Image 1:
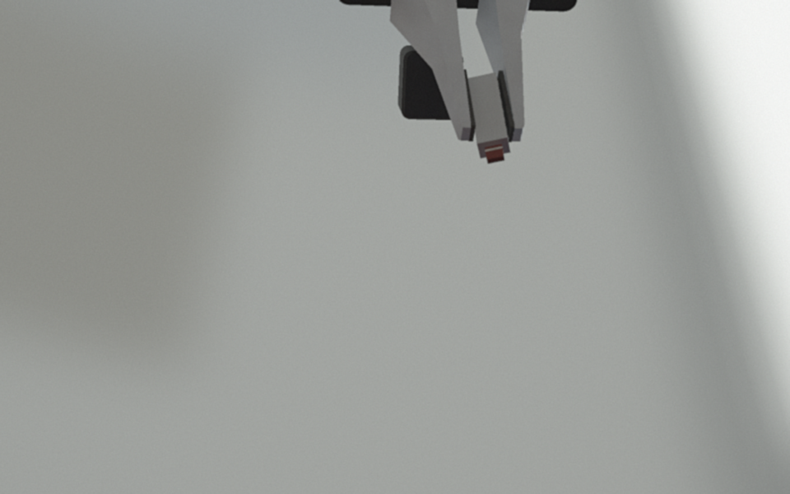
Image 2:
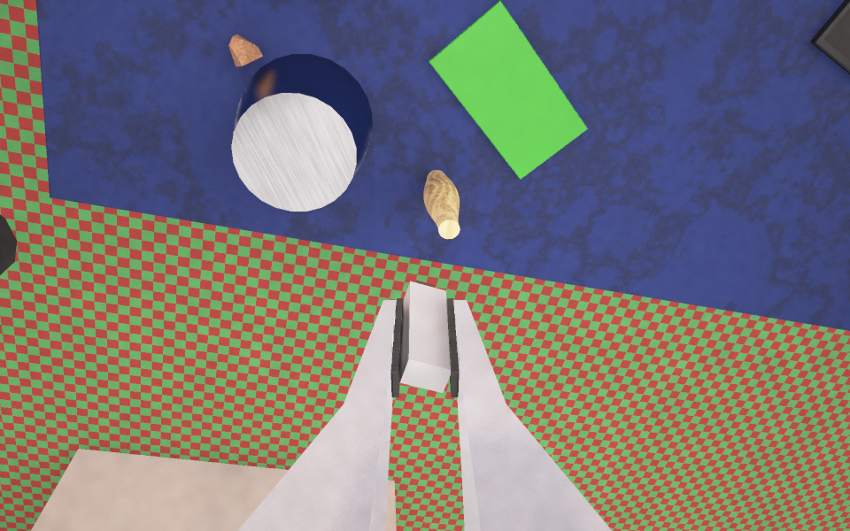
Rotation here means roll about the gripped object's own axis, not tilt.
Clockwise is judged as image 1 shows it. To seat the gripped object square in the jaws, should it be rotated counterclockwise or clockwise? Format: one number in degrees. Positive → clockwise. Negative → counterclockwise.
18
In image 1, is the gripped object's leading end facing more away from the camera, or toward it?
toward
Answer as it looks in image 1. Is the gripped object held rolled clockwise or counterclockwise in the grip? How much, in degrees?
counterclockwise, 18°
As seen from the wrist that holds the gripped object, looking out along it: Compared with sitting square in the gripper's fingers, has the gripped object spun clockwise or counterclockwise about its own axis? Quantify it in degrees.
clockwise, 18°
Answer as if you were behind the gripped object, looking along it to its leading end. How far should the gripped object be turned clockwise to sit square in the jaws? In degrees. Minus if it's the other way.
-18
